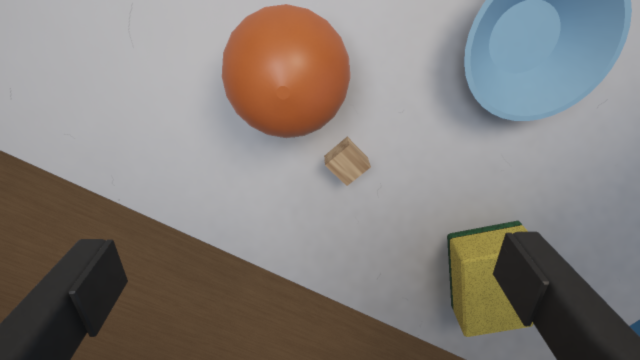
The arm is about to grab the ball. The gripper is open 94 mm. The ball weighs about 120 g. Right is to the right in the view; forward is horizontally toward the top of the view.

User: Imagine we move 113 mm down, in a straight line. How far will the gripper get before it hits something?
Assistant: All the way

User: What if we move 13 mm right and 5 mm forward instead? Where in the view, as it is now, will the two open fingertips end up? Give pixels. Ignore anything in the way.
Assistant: (171, 244) and (554, 237)

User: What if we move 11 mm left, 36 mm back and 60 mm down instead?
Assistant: (179, 228) and (393, 224)
